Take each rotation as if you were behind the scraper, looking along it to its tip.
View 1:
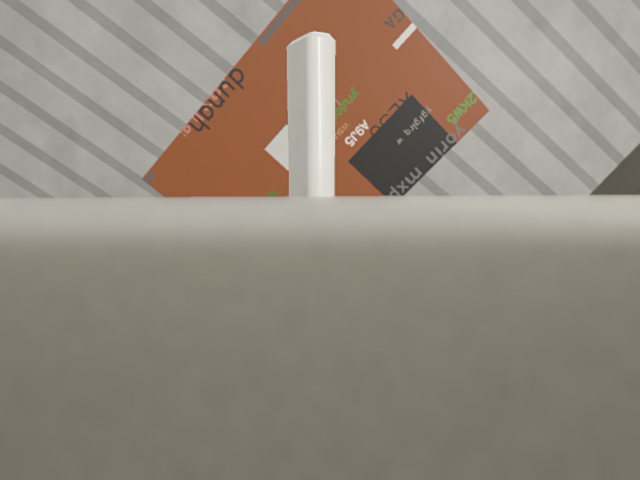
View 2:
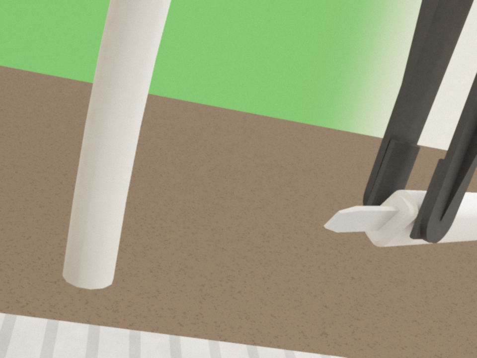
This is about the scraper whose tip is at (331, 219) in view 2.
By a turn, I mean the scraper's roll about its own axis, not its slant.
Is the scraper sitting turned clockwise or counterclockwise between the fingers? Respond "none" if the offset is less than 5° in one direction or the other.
Counterclockwise
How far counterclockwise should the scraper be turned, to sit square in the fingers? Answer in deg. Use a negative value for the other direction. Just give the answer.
-28
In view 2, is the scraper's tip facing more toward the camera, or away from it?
Toward
